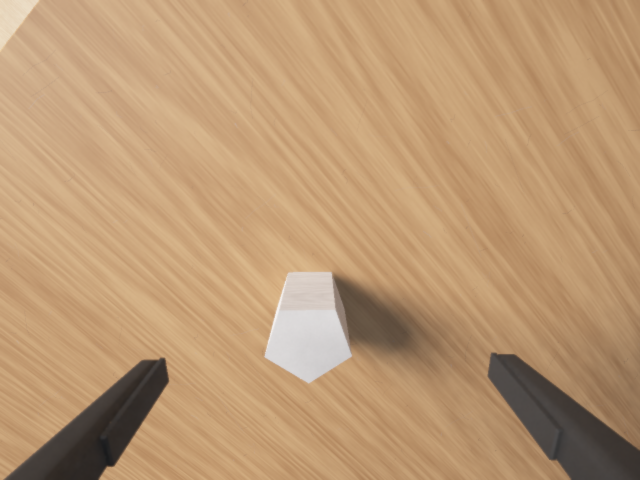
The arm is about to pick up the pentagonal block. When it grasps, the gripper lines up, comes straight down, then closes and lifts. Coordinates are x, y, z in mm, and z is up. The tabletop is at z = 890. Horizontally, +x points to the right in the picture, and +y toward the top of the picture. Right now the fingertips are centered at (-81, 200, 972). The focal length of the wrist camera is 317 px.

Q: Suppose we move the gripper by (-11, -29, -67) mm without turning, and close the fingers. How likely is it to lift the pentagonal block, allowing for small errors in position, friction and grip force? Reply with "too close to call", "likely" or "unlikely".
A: too close to call

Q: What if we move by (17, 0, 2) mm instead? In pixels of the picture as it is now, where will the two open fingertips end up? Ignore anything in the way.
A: (222, 372) and (548, 367)

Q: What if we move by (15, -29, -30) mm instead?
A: (245, 380) and (477, 377)

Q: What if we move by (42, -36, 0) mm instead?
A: (306, 459) and (597, 455)

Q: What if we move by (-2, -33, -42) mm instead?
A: (213, 369) and (425, 366)

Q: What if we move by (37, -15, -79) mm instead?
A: (304, 297) and (479, 294)

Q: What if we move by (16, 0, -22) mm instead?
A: (239, 328) and (500, 324)

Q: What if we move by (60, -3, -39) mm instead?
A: (352, 313) and (581, 310)

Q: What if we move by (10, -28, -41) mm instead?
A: (240, 361) and (454, 358)
